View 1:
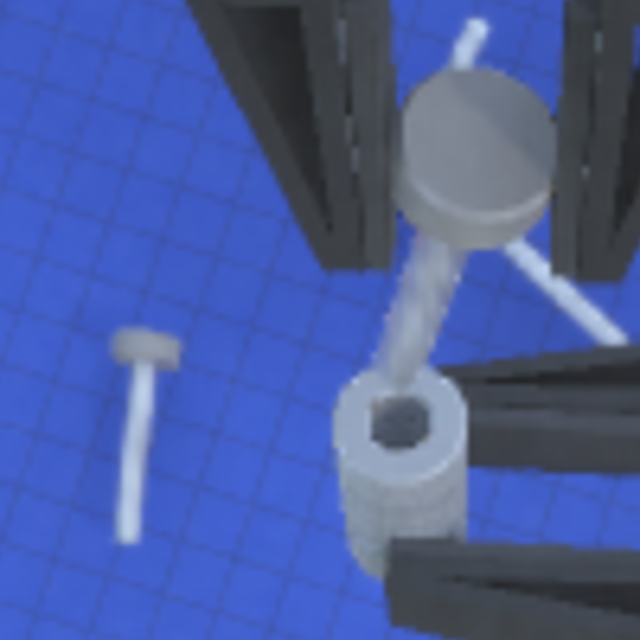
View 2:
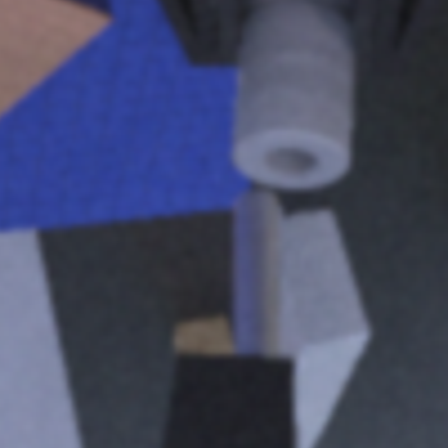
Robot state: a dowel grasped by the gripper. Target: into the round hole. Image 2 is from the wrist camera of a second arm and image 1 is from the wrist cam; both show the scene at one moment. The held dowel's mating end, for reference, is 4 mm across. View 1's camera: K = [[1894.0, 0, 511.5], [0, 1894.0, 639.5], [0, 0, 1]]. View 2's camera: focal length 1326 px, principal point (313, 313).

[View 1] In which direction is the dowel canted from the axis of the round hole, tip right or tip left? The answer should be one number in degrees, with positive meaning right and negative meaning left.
-10

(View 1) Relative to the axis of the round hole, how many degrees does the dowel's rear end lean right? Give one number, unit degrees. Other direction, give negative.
10

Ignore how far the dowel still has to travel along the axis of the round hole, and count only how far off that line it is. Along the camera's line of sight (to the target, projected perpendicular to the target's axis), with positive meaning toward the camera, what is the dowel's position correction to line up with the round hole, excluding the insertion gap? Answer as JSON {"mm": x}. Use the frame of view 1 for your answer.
{"mm": 3}

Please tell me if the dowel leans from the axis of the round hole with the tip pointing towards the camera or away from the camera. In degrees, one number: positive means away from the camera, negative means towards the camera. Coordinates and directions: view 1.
6

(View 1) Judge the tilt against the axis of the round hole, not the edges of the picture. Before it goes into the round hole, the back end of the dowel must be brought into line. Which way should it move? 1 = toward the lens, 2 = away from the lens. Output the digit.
2
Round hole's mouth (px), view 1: (399, 420)
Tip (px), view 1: (399, 363)
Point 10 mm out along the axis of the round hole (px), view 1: (394, 359)
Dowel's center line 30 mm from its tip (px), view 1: (468, 174)
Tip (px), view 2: (257, 202)
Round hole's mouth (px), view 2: (290, 163)
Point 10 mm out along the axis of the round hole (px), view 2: (284, 259)
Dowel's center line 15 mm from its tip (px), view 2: (257, 338)
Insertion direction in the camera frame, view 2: [0.05, -0.93, 0.37]
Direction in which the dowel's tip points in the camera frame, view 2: [-0.03, -0.84, 0.54]
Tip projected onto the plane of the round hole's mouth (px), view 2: (260, 162)
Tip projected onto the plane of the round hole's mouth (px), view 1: (401, 389)
